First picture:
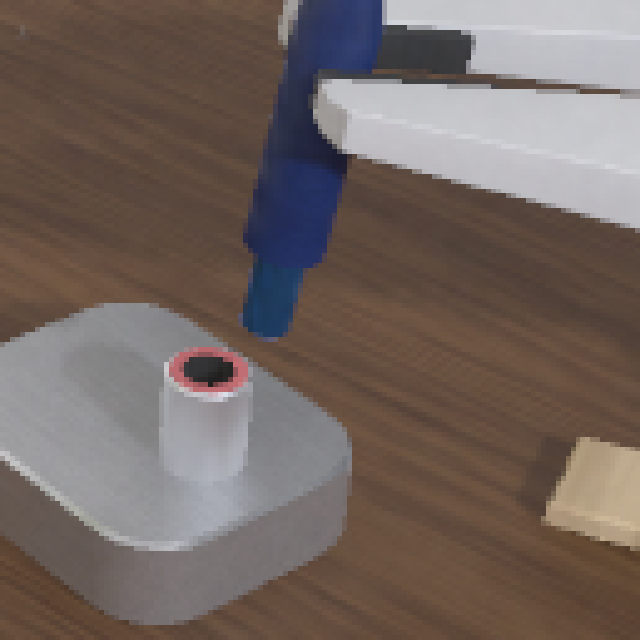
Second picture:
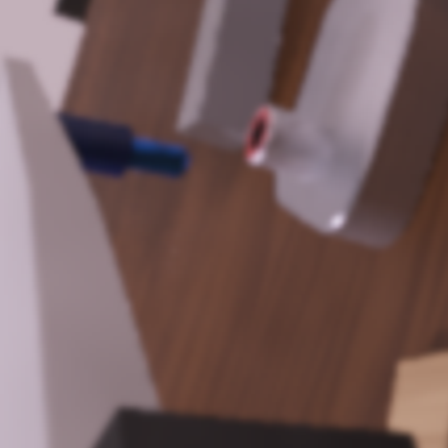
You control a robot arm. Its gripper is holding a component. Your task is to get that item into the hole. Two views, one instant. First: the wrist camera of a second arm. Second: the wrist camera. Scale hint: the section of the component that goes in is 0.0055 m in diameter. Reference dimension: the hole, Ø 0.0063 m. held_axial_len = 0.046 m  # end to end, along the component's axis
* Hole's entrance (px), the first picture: (208, 370)
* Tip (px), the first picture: (263, 329)
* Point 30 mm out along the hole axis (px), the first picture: (227, 137)
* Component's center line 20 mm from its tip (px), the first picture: (302, 172)
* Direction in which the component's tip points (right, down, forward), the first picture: [-0.19, 0.79, 0.58]
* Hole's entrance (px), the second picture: (258, 133)
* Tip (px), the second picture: (185, 163)
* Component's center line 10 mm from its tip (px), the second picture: (129, 152)
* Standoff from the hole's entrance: 10 mm
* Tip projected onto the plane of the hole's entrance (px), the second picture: (240, 180)
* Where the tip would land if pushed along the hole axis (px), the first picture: (256, 408)

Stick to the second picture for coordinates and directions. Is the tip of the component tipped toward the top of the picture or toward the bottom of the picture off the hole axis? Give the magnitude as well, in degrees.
Up, 5.7°

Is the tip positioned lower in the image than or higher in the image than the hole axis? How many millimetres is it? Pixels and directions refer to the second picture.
Lower, 9 mm

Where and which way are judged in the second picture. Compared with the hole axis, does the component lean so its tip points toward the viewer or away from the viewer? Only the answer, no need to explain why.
Away

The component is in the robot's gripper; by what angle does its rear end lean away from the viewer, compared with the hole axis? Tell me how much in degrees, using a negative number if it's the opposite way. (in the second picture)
-4.5

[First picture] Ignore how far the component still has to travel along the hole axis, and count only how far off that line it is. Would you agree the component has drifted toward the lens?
Yes

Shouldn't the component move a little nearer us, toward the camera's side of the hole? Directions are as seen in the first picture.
No
